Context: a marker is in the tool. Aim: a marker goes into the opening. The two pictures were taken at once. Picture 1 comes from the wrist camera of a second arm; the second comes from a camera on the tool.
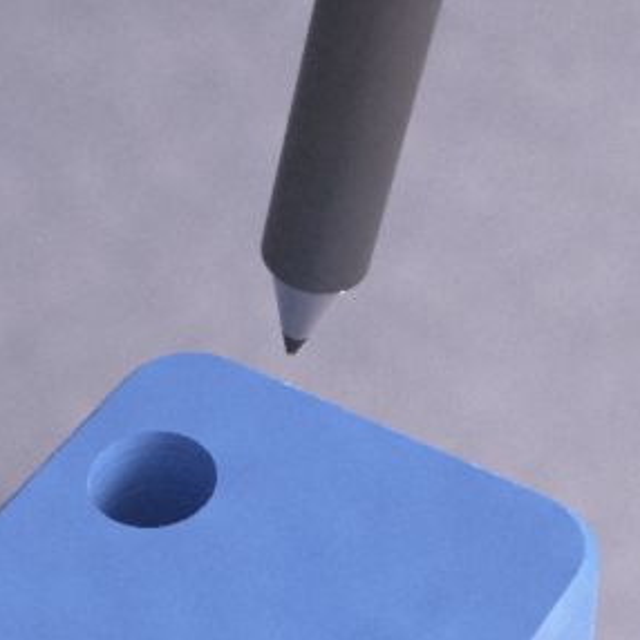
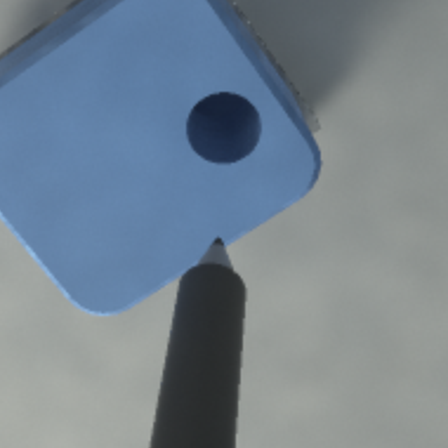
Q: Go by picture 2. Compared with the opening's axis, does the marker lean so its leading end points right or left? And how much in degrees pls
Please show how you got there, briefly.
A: Leading end at (218, 239)
50 mm back along its center line: (196, 416)
If it were straight, that would be at (236, 375)
The difference has a component of 46.5 px left
At about 6.23 px/mm, that's 46.5 / 6.23 = 7.5 mm
Its tail end leans asin(7.5 / 50) = 9° that way, so its leading end points right
=> Right, 9 degrees
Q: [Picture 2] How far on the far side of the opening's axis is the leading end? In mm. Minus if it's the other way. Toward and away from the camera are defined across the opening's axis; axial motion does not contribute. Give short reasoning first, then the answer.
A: Picture 2: leading end at (218, 239), opening at (223, 128)
Picture 1: leading end at (291, 351), opening at (152, 478)
Let g be the gap along the axis, d the offset away from picture 2's camera, and s the offset to the right in picture 2
s ≈ -4.9 mm
In picture 2 it looks 23.0 mm out along the axis: 0.32 g + 0.95 d + 0.04 s = 23.0
In picture 1 it looks 13.8 mm out along the axis: 0.68 g + 0.29 d + 0.67 s = 13.8
Solving: g = 17.2 mm, d = 18.6 mm
=> 18.6
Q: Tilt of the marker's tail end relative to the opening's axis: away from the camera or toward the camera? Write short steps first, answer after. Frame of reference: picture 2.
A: Leading end at (218, 239)
50 mm back along its center line: (196, 416)
If it were straight, that would be at (236, 375)
The difference has a component of 39.0 px away from the camera
At about 5.4 px/mm, that's 39.0 / 5.4 = 7.2 mm
Its tail end leans asin(7.2 / 50) = 8° that way, so its leading end points toward the camera
=> Away
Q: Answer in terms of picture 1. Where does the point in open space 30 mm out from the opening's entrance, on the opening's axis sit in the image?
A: (132, 310)
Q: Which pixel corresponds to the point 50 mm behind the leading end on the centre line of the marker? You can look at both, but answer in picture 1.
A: (366, 45)
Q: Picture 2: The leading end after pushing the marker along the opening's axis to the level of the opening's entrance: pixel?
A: (214, 208)
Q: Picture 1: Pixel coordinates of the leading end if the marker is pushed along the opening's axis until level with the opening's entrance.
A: (295, 444)
